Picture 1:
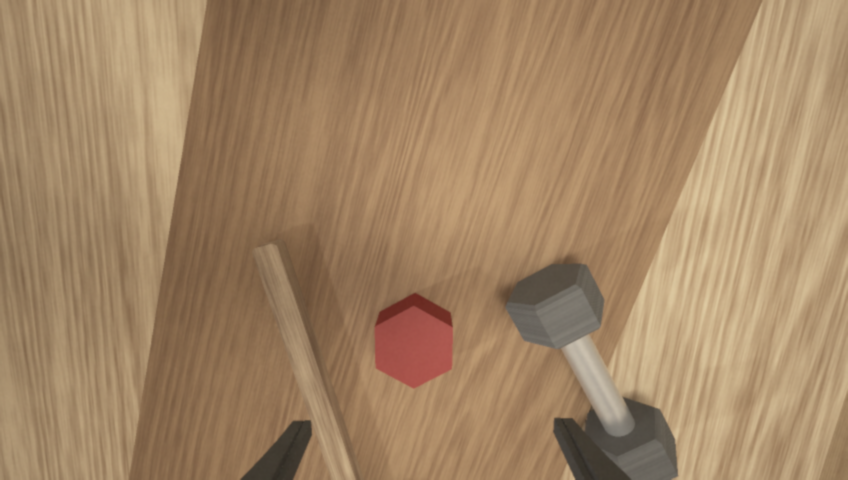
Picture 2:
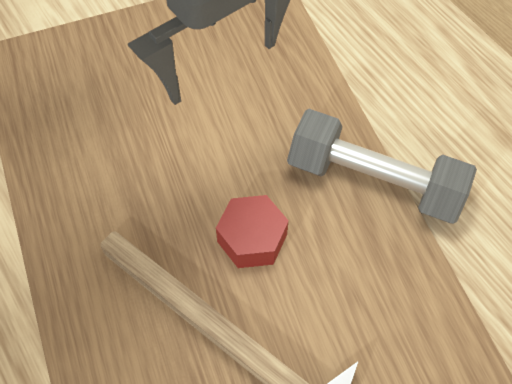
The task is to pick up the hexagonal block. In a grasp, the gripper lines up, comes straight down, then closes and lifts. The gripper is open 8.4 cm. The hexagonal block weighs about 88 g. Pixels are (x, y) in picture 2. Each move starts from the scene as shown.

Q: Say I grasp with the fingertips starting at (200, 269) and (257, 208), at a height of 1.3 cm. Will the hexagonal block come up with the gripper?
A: No.

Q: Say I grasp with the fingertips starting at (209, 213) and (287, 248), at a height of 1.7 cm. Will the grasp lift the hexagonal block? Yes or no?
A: Yes

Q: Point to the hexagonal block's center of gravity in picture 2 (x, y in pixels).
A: (252, 231)
